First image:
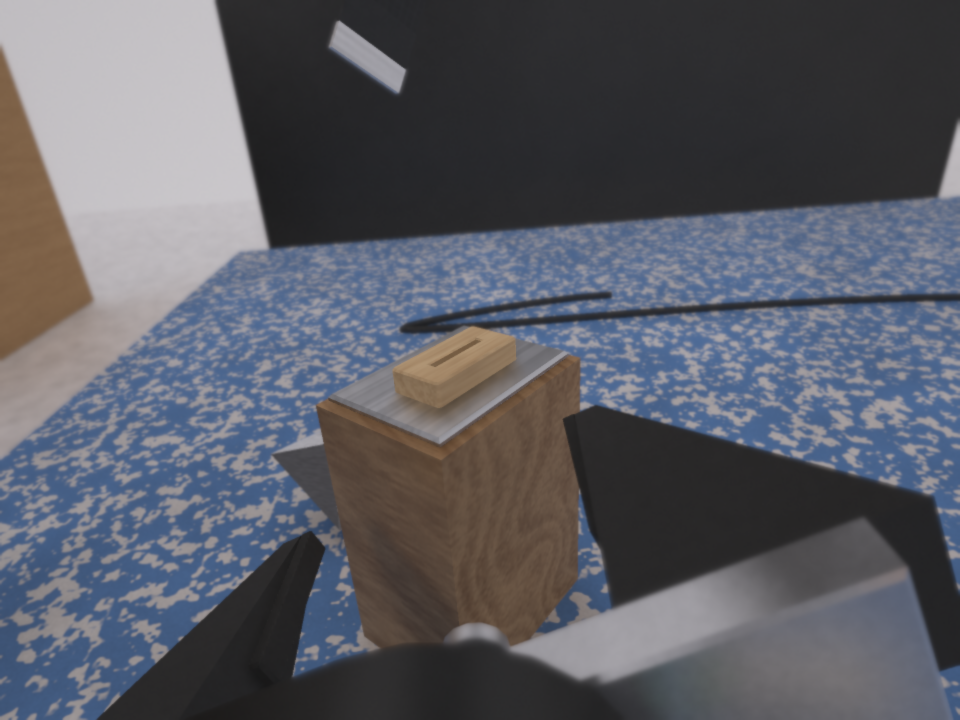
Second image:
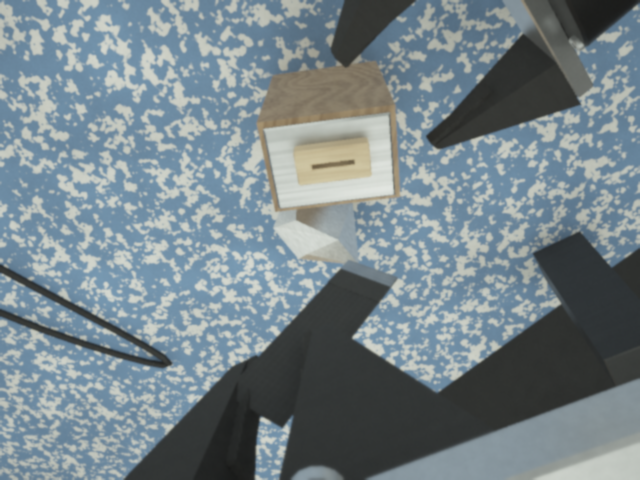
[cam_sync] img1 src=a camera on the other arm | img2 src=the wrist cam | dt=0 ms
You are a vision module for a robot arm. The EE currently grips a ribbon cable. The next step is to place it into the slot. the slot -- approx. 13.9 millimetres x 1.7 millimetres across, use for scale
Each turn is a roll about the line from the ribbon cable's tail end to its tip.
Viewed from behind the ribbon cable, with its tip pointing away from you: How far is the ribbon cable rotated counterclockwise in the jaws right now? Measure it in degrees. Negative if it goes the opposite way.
-32.2
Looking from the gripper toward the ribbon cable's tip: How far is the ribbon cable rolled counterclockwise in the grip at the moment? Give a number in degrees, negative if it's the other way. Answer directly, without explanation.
-32.2
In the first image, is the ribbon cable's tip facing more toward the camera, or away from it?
toward
